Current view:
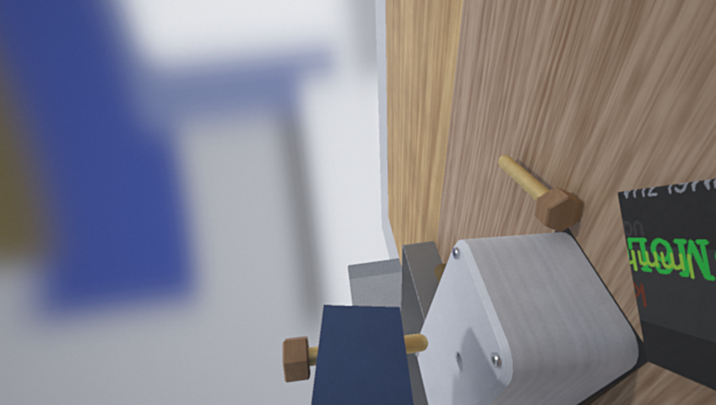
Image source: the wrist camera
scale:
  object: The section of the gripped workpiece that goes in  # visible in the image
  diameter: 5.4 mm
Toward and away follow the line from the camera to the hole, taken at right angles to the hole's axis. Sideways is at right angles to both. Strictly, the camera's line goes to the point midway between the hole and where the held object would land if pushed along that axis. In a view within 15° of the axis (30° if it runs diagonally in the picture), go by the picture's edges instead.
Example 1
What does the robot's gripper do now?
Shift the gripped workpiece 7 mm down in the image and 12 mm away from the camera. Then guide it straight in.
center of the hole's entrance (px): (458,361)
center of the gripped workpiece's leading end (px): (427,341)
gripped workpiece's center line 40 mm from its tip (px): (300,357)
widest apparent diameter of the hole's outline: 20 px
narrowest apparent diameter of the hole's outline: 6 px
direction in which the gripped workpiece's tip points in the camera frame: [0.99, -0.08, 0.12]
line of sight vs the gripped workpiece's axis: 76°
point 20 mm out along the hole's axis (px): (401,368)
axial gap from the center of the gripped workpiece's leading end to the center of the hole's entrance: 13 mm
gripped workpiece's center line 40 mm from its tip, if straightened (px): (300,355)
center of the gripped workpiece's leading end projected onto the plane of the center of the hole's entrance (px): (466,337)
